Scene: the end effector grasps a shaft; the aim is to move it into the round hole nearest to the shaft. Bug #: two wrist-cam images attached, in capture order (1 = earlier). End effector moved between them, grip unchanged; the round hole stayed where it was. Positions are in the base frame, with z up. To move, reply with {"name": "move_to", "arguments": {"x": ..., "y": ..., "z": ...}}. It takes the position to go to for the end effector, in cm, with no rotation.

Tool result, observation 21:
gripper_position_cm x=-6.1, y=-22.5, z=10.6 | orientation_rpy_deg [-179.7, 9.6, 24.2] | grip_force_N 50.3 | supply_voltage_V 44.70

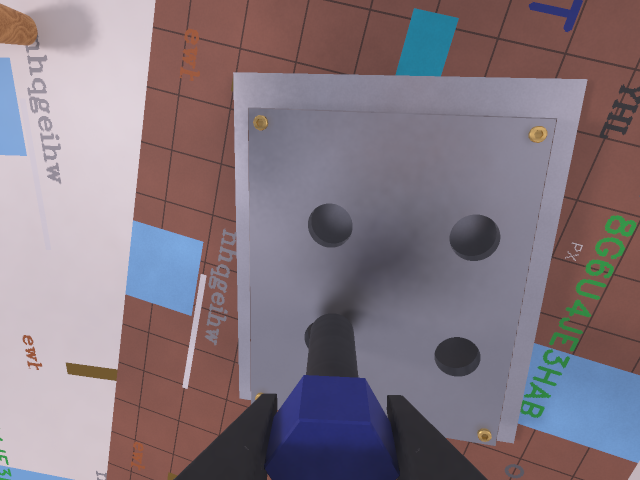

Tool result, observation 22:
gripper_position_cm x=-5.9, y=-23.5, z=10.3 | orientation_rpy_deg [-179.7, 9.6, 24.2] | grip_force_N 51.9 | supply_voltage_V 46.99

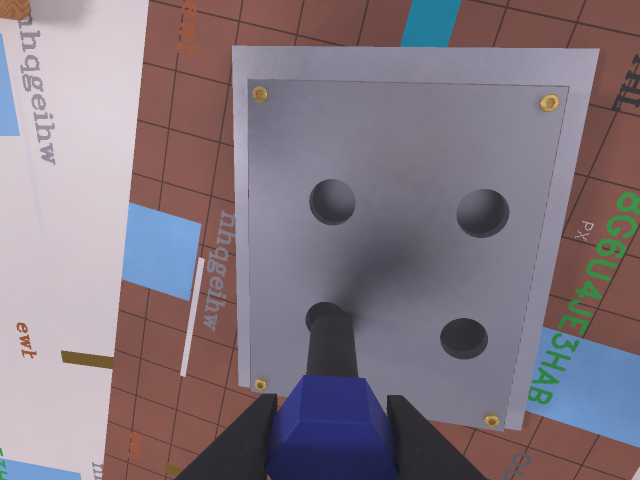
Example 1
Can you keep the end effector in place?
{"name": "move_to", "arguments": {"x": -5.9, "y": -23.5, "z": 10.3}}
